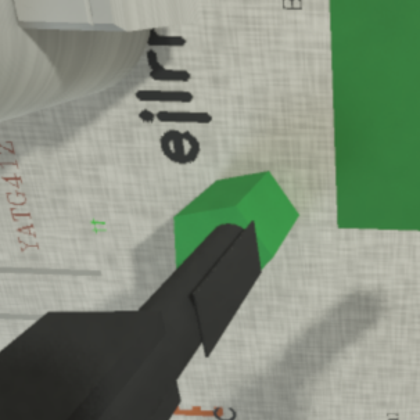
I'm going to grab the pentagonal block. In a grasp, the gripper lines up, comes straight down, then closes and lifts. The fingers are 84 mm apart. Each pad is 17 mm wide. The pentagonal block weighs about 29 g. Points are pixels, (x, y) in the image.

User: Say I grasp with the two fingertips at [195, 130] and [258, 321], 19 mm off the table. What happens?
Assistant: It's held firmly, and lifts cleanly.
